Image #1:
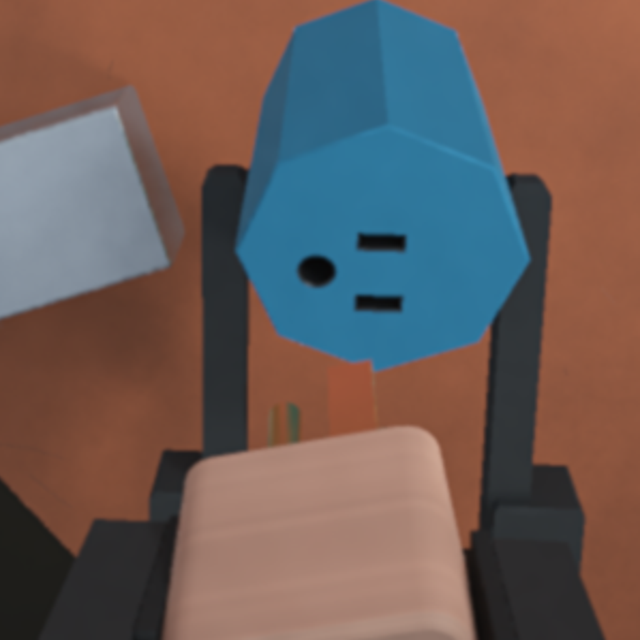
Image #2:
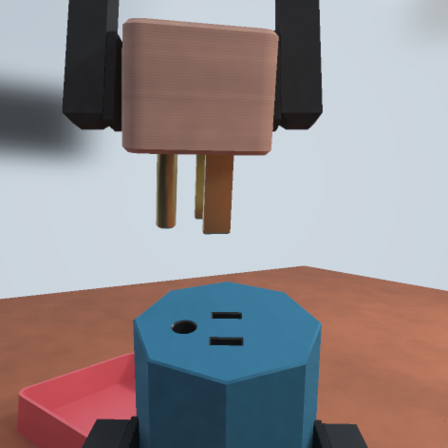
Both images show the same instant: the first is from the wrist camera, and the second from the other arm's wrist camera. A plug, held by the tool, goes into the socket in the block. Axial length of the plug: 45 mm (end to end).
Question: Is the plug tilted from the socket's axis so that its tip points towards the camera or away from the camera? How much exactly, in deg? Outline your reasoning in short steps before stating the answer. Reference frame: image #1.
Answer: If it were straight, the plug would be seen about 44° from end-on
It's seen about 43° from end-on
Its rear end leans 44 - 43 = 1° towards the camera, so its tip points away from the camera
Answer: Away, 1°

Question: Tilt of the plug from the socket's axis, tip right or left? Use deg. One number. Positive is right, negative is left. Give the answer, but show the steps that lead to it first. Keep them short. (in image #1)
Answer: Tip at (324, 405)
30 mm back along its center line: (328, 596)
If it were straight, that would be at (319, 597)
The difference has a component of 9.1 px right
At about 8.55 px/mm, that's 9.1 / 8.55 = 1.1 mm
Its rear end leans asin(1.1 / 30) = 2° that way, so its tip points left
Answer: -2

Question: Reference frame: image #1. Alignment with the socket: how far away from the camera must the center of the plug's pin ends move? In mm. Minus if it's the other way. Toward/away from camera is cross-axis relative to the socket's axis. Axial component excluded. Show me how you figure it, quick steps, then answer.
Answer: Image #1: tip at (324, 405), socket at (350, 272)
Image #2: tip at (190, 226), socket at (206, 327)
Let g be the gap along the axis, d the offset away from image #1's camera, and s the offset to the right in image #1
s ≈ -3.9 mm
In image #1 it looks 18.8 mm out along the axis: 0.6 g + 0.8 d + 0.02 s = 18.8
In image #2 it looks 23.1 mm out along the axis: 0.87 g - 0.5 d - 0.02 s = 23.1
Solving: g = 28.0 mm, d = 2.6 mm
Answer: -2.6

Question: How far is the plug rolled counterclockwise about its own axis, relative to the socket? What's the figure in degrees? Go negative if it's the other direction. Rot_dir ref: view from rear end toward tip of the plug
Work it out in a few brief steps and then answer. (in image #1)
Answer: Across its tip, its midline runs from (270, 415) to (379, 396)
Matched to the socket, that would run from (268, 405) to (380, 406)
So it's rolled about 13° counterclockwise
Answer: 13

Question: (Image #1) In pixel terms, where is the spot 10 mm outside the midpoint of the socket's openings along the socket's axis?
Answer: (350, 310)

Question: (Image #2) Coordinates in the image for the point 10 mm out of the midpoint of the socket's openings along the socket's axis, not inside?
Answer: (206, 291)

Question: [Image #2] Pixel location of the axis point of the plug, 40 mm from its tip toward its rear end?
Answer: (195, 54)

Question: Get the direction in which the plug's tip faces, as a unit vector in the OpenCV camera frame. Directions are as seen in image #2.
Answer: [-0.04, 0.98, 0.18]

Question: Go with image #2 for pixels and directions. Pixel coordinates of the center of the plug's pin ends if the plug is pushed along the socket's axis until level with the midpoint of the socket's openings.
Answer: (190, 332)

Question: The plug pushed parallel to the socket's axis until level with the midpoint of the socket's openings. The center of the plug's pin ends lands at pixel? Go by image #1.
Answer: (327, 284)
